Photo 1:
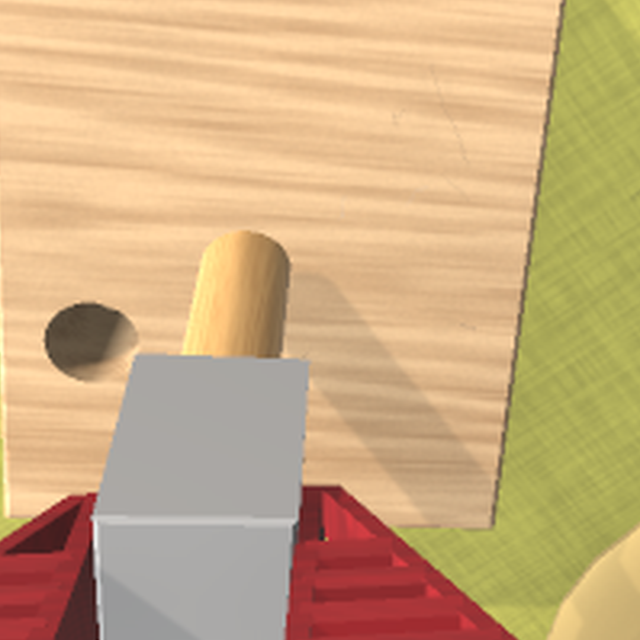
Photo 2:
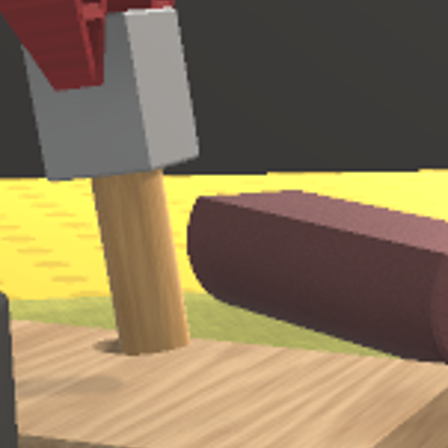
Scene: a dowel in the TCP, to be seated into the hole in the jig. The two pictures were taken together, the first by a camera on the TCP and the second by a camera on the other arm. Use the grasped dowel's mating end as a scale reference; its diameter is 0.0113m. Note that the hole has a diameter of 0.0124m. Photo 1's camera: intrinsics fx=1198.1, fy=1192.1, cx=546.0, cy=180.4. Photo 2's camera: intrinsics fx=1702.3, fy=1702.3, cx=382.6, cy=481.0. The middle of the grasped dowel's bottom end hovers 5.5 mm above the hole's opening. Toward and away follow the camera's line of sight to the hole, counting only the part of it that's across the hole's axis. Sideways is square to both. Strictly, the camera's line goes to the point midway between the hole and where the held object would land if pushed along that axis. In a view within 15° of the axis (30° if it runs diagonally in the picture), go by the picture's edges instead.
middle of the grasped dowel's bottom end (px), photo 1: (246, 266)
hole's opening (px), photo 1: (92, 343)
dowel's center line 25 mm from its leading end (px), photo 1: (226, 394)
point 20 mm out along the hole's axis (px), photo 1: (55, 424)
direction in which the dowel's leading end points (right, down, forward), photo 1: [-0.12, -0.52, 0.85]
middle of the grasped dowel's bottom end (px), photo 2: (156, 347)
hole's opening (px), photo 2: (126, 346)
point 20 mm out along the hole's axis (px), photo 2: (124, 233)
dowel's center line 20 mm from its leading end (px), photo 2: (134, 224)
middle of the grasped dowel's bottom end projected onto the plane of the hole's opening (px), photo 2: (156, 380)
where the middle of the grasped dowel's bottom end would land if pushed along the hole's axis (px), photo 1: (250, 249)
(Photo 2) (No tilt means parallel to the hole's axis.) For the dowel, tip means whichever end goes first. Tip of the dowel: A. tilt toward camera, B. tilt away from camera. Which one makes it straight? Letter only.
B
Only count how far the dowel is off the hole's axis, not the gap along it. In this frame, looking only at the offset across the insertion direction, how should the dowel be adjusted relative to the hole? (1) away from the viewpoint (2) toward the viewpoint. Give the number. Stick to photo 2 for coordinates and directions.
1
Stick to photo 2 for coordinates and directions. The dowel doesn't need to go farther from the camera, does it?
Yes, it does.
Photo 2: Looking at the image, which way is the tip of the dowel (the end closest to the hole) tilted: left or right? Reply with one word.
right
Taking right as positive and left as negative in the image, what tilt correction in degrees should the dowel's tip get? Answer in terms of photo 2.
-9°
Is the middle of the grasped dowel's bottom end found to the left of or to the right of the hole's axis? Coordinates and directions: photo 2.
right
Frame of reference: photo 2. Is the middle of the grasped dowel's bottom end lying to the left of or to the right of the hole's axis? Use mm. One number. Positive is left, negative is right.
-5.0
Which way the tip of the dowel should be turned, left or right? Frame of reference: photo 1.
It should be turned to the right.
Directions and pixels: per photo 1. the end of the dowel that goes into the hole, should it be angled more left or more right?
right
